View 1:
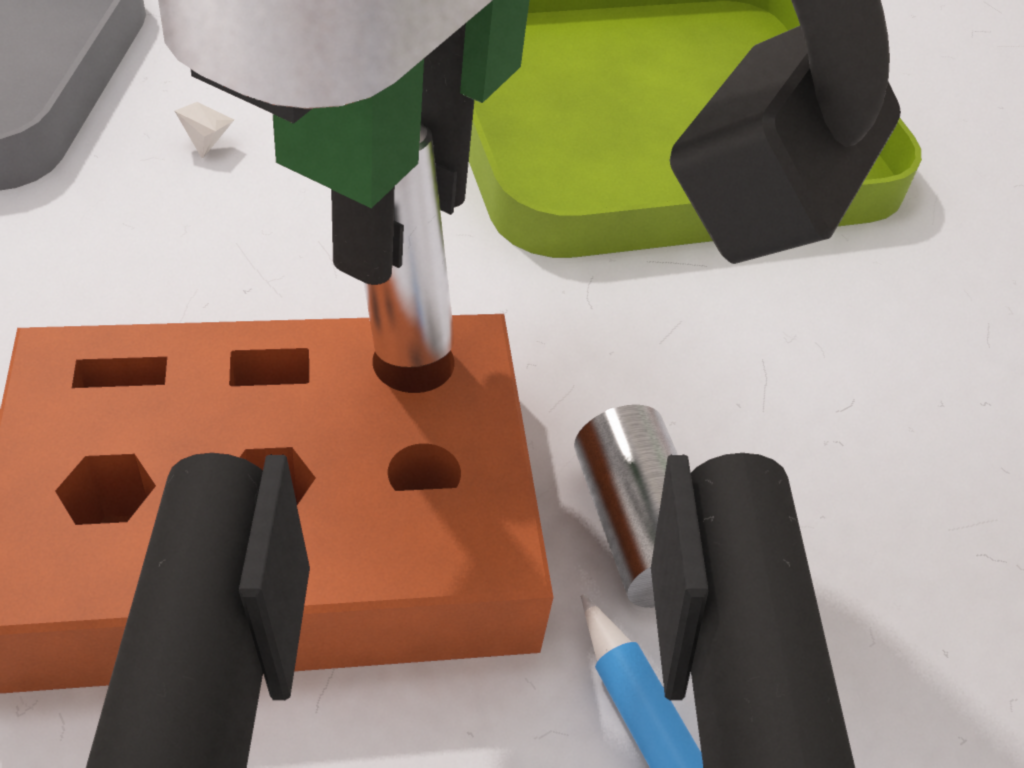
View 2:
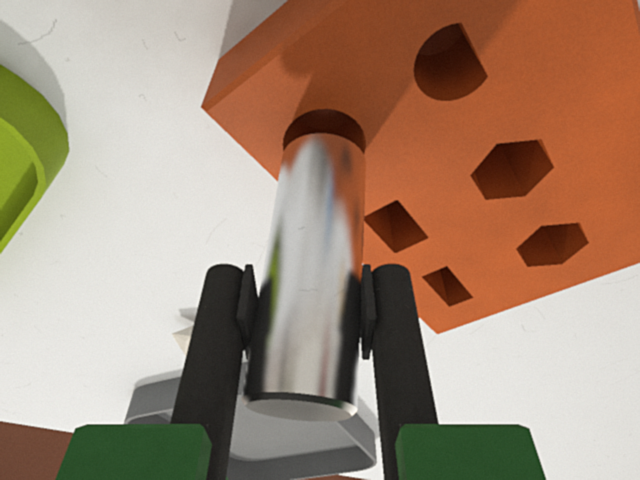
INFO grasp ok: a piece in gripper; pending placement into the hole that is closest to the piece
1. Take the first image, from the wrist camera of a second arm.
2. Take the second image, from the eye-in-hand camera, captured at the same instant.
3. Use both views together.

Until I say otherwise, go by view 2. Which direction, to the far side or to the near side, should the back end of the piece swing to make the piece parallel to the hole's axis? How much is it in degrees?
near side, 12°

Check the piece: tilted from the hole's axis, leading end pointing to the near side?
yes

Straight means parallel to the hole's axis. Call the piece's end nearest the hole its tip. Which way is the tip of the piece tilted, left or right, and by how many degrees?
Right, 5 degrees
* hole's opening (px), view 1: [413, 361]
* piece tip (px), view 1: [414, 344]
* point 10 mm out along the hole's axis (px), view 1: [414, 338]
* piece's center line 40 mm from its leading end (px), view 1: [398, 224]
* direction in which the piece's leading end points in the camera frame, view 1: [0.06, 0.77, 0.63]
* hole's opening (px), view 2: [324, 146]
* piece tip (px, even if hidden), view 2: [324, 161]
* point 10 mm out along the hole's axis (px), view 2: [324, 167]
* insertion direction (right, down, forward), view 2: [0.00, -0.72, 0.69]
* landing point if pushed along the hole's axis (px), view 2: [324, 146]
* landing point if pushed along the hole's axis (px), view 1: [414, 361]

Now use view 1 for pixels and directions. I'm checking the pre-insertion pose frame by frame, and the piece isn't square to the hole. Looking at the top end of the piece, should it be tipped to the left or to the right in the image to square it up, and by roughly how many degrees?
To the right, about 8°
